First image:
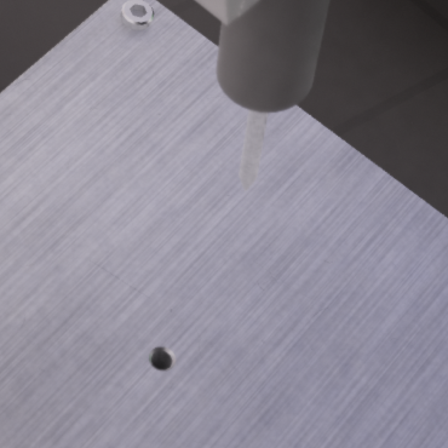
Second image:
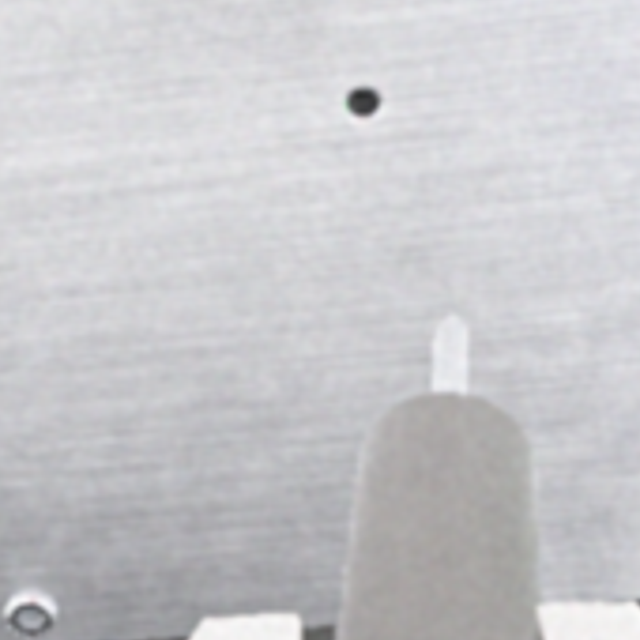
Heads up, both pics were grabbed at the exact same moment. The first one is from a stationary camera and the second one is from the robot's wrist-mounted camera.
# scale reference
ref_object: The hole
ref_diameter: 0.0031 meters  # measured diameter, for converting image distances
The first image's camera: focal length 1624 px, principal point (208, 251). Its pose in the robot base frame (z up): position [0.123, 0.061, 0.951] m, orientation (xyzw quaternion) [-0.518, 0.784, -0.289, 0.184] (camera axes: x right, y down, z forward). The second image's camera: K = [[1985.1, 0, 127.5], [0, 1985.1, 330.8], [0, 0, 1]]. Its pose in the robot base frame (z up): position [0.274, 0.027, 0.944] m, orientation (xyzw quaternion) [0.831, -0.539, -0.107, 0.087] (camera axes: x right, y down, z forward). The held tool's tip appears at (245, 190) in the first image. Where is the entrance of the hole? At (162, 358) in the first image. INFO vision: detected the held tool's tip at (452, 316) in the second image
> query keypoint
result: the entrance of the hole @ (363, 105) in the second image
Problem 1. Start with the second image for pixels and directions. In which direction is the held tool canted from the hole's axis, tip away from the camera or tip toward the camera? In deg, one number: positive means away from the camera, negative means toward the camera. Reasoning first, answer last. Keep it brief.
Tip at (452, 316)
30 mm back along its center line: (444, 516)
If it were straight, that would be at (498, 559)
The difference has a component of 46.8 px toward the camera
At about 13.71 px/mm, that's 46.8 / 13.71 = 3.4 mm
Its tail end leans asin(3.4 / 30) = 7° that way, so its tip points away from the camera
Final answer: 7
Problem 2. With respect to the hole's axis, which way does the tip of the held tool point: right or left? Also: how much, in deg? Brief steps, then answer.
Tip at (452, 316)
30 mm back along its center line: (444, 516)
If it were straight, that would be at (498, 559)
The difference has a component of 46.5 px left
At about 16.98 px/mm, that's 46.5 / 16.98 = 2.7 mm
Its tail end leans asin(2.7 / 30) = 5° that way, so its tip points right
Final answer: 5° right
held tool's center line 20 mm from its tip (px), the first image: (261, 94)
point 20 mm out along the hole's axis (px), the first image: (190, 290)
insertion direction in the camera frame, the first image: [-0.21, 0.51, 0.83]
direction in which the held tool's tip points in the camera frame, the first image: [-0.07, 0.51, 0.86]
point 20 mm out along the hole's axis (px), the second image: (376, 201)
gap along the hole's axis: 40.0 mm
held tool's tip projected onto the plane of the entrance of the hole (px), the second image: (412, 101)
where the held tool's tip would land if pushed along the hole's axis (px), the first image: (181, 339)
